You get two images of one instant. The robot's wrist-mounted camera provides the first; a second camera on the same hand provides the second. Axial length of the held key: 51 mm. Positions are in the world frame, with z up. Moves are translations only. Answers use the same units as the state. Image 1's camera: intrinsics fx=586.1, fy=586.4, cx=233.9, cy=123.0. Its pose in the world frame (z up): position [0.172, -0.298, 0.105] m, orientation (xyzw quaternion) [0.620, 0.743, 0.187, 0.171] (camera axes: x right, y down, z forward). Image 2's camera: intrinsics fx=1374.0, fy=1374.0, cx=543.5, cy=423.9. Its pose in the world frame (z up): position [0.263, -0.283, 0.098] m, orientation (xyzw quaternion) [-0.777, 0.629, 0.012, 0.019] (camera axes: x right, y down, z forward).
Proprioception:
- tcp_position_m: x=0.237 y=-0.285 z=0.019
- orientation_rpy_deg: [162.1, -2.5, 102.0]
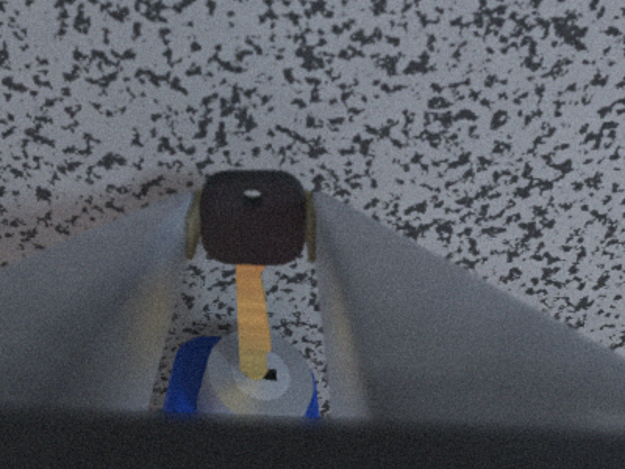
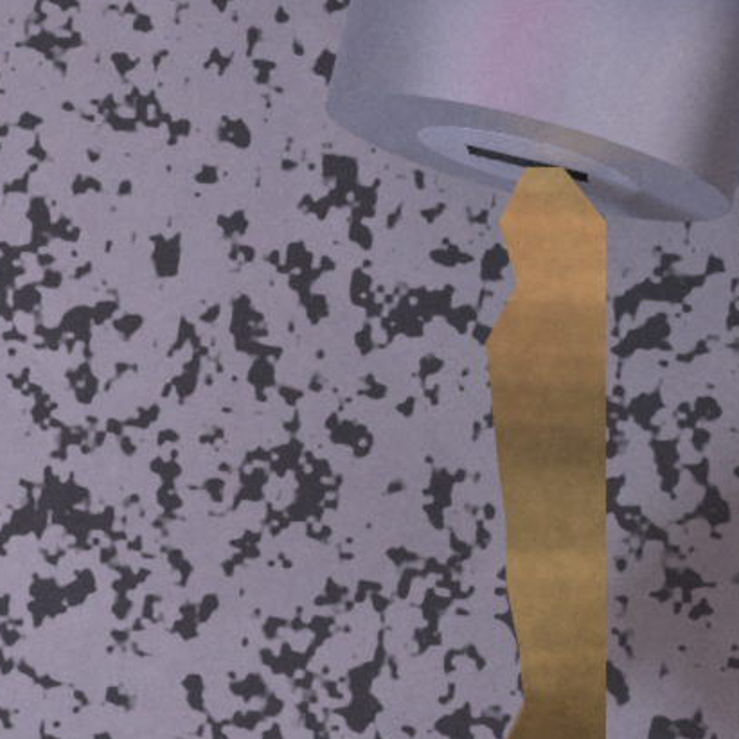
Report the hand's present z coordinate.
0.019 m

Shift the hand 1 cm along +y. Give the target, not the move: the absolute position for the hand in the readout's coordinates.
x=0.237 y=-0.275 z=0.019
